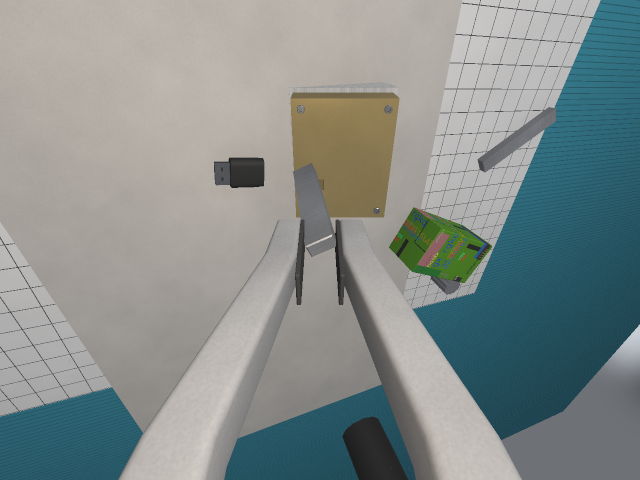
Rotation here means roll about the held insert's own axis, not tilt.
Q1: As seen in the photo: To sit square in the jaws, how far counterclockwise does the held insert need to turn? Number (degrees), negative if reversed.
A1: -24
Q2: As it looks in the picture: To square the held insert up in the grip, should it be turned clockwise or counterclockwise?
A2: Clockwise
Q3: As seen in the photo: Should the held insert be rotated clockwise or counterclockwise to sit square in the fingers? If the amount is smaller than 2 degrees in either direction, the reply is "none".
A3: Clockwise
